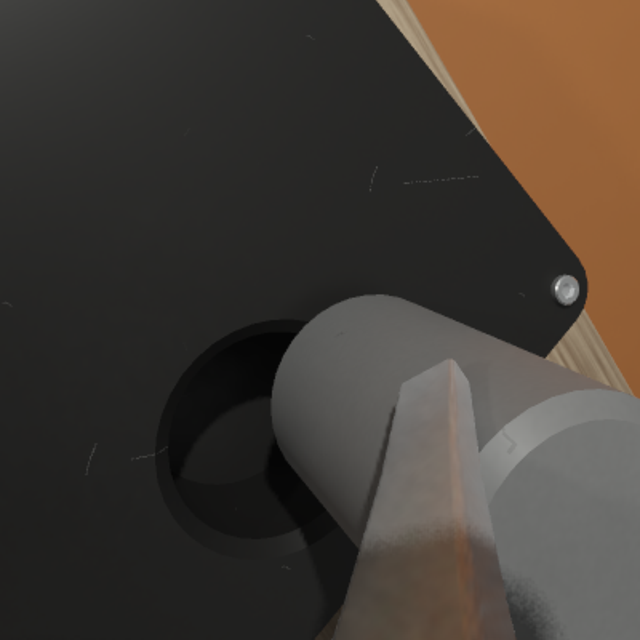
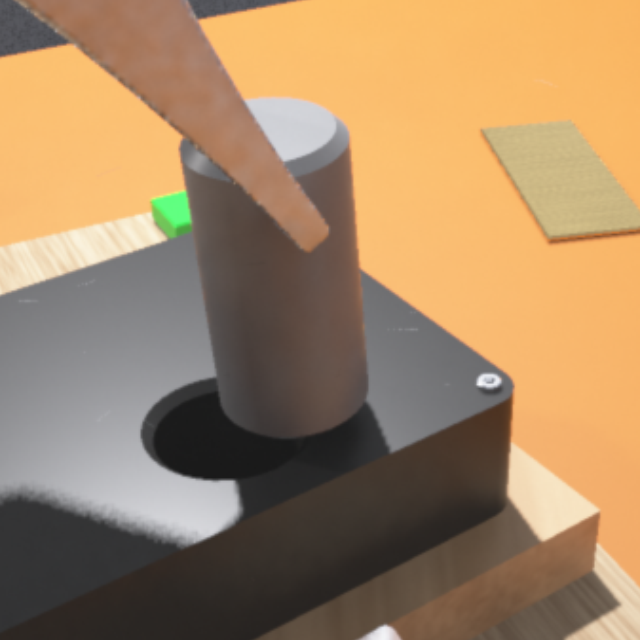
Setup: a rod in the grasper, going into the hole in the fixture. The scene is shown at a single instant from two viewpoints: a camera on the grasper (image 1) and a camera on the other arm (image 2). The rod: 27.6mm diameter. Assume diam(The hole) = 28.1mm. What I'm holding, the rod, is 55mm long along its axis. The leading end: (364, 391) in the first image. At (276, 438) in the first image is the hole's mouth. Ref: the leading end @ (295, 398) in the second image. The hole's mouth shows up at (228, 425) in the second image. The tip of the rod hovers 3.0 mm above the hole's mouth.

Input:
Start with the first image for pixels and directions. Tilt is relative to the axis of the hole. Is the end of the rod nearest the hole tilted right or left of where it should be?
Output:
right
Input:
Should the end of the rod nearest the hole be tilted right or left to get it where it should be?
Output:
left
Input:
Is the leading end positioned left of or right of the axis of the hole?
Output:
right
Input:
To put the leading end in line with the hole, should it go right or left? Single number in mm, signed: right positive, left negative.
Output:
-11.7
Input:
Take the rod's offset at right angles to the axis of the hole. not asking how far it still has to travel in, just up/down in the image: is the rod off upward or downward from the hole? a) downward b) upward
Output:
b
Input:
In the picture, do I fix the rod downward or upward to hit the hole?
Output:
Fix it downward in the picture.
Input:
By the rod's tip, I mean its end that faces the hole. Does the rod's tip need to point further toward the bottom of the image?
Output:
Yes
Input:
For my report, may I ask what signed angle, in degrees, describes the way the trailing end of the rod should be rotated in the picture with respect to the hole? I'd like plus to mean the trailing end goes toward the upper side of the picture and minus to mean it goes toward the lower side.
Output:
+2.2°
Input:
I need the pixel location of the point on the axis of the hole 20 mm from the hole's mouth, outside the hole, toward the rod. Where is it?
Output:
(327, 483)
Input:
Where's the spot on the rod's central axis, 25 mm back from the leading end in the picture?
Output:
(441, 448)
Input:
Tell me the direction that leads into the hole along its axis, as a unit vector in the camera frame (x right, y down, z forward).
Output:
[-0.45, 0.03, 0.89]
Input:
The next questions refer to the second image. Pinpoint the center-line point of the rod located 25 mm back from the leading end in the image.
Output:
(281, 285)
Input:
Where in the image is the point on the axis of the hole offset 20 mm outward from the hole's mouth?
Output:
(219, 334)
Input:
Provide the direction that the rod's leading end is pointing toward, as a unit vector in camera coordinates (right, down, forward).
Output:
[0.04, 0.78, 0.62]
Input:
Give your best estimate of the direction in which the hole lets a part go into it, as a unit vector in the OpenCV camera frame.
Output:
[0.00, 0.80, 0.60]
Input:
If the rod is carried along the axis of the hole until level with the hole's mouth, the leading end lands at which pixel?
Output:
(296, 410)
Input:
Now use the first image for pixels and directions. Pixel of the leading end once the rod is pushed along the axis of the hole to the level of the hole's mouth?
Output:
(356, 386)
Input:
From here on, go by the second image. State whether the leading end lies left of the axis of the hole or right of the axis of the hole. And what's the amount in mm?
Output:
12.7 mm right
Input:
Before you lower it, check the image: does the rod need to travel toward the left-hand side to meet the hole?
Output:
Yes
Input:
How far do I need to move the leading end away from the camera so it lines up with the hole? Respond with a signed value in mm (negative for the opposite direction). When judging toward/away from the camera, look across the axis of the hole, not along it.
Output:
-2.8
